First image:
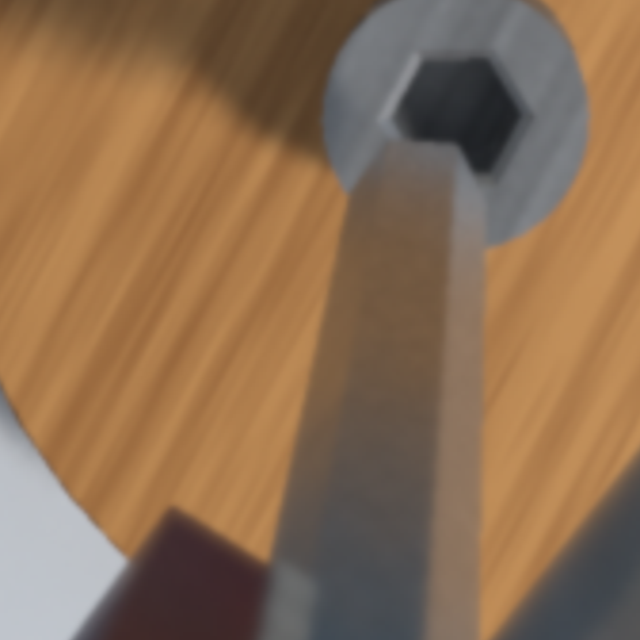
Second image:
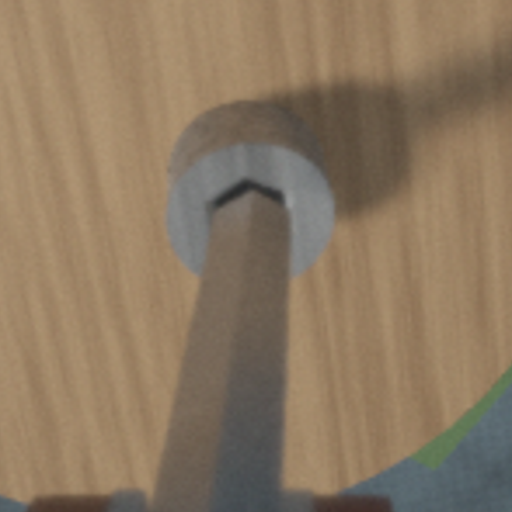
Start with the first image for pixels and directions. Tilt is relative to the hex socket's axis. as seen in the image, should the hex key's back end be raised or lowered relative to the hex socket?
it should be raised.
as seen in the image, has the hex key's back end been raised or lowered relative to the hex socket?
it's been lowered.
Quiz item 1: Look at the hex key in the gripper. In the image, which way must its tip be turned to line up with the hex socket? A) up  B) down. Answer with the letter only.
B
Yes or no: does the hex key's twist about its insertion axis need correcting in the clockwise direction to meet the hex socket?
No
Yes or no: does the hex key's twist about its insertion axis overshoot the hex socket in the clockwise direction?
Yes
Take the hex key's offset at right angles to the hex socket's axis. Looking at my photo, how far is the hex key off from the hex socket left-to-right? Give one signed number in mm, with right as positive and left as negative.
-2 mm
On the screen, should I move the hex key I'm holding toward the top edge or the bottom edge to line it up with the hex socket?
top
